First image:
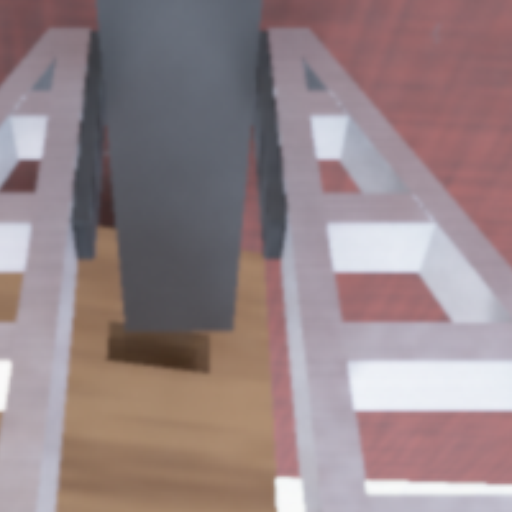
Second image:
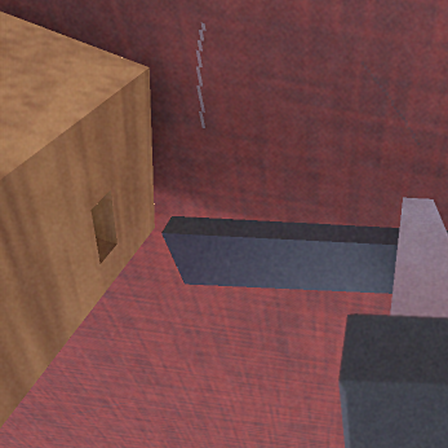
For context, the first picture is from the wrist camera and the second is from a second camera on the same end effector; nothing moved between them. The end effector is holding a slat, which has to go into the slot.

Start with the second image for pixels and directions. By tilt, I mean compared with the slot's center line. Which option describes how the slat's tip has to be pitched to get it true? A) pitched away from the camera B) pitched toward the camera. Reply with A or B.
B

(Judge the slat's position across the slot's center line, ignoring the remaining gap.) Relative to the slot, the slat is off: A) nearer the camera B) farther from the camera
A

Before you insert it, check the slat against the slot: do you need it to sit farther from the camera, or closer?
Farther

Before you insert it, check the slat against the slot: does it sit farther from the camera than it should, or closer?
Closer

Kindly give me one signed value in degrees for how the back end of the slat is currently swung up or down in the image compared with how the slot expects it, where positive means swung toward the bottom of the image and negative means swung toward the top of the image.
-14°
